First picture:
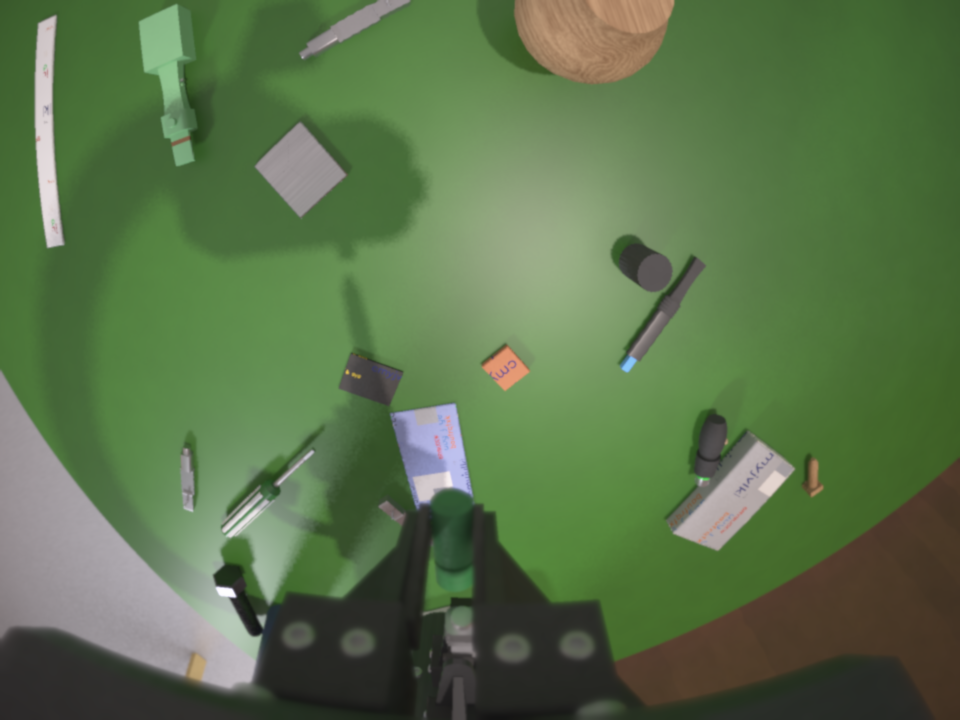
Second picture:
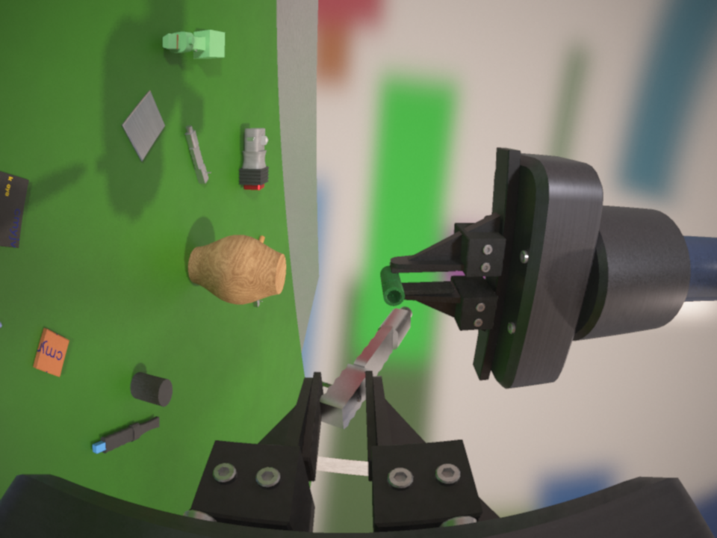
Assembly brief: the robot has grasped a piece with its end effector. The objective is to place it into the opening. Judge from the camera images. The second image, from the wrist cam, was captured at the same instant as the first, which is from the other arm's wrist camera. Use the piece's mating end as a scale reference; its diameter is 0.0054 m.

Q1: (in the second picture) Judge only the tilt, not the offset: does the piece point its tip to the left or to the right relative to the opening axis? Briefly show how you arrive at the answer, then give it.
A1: Tip at (405, 312)
50 mm back along its center line: (346, 395)
If it were straight, that would be at (428, 406)
The difference has a component of 78.5 px to the left
At about 3.76 px/mm, that's 78.5 / 3.76 = 20.9 mm
Its rear end leans asin(20.9 / 50) = 25° that way, so its tip points to the right
Answer: Right

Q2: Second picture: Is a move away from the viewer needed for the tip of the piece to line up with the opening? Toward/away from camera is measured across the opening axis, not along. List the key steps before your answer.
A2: The second picture: tip at (405, 312), opening at (394, 296)
The first picture: tip at (462, 616), opening at (455, 577)
Let g be the gap along the axis, d the offset away from the second picture's camera, and s the offset to the right in the second picture
s ≈ 3.1 mm
In the second picture it looks 6.7 mm out along the axis: 0.47 g + 0.88 d - 0.02 s = 6.7
In the first picture it looks 9.7 mm out along the axis: 0.67 g + 0.22 d + 0.71 s = 9.7
Solving: g = 10.5 mm, d = 2.1 mm
Answer: No

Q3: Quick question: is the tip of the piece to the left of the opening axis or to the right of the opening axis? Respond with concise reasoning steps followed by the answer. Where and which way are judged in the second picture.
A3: Tip at (405, 312), opening at (394, 296)
Gap along the axis ≈ 10.4 mm
Pushed straight in, it lands at (402, 299)
Its miss has a component of 7.7 px to the right
Scale that way ≈ 2.46 px/mm
Offset = 7.7 / 2.46 = 3.1 mm
Answer: Right

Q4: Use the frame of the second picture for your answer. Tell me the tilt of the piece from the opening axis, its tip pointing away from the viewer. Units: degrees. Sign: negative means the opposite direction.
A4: 7

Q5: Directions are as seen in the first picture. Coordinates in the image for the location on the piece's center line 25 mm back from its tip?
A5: (463, 633)

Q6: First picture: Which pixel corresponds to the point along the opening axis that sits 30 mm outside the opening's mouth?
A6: (459, 647)

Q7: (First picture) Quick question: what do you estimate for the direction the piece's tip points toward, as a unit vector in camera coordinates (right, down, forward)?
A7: [0.01, -0.68, -0.73]

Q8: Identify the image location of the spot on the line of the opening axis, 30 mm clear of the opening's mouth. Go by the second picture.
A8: (402, 338)

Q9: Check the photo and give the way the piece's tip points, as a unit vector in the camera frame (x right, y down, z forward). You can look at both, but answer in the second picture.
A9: [0.43, -0.35, 0.83]

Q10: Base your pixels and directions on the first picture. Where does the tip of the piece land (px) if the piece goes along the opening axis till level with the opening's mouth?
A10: (460, 589)
